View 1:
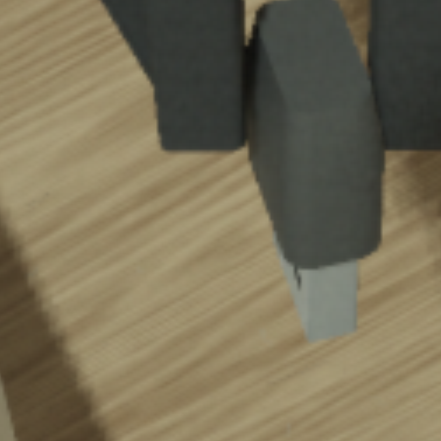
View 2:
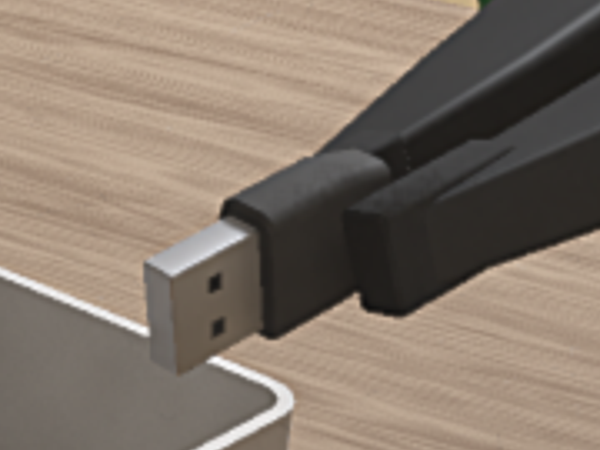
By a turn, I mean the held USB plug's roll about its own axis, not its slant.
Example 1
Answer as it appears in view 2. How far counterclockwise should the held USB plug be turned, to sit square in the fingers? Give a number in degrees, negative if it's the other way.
+15
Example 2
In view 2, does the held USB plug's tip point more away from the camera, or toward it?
Toward
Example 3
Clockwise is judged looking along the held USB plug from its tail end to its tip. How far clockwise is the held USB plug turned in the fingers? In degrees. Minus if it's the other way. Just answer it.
-15
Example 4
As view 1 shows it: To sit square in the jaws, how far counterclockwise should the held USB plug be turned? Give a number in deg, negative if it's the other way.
-15
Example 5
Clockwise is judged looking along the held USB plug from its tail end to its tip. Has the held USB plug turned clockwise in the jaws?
No
